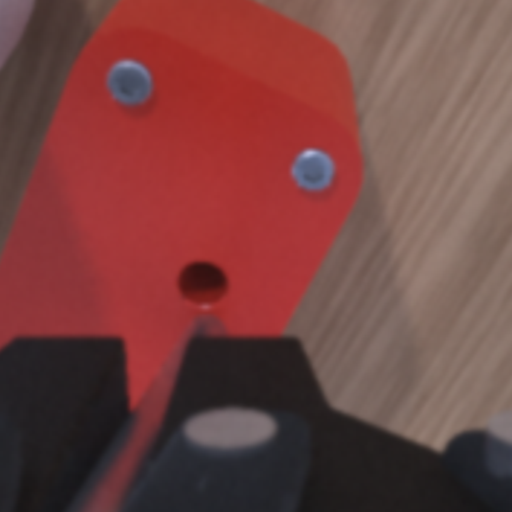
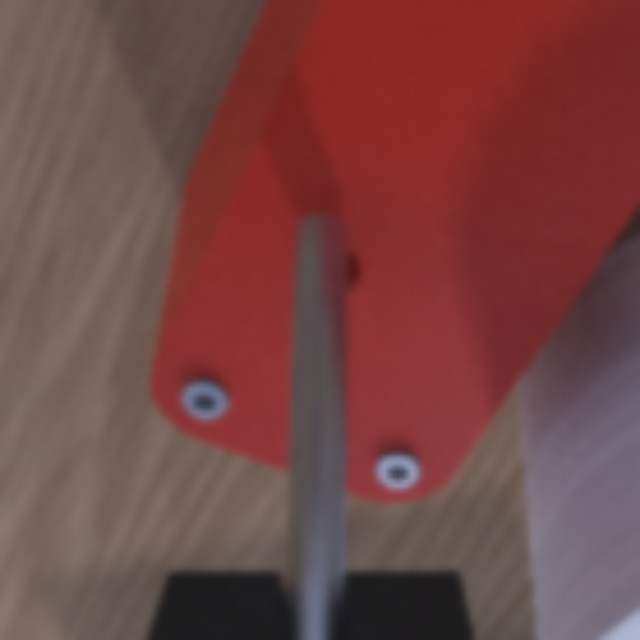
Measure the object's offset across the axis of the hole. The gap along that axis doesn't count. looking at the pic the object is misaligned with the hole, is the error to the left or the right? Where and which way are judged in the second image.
to the left
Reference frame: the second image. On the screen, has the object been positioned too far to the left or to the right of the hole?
It has been positioned too far to the left.
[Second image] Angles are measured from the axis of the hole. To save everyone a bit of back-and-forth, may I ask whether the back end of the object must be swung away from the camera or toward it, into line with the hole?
Toward
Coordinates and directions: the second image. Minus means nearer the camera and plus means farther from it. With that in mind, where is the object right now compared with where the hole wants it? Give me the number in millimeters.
-5.2 mm
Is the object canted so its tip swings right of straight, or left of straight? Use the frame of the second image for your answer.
Left
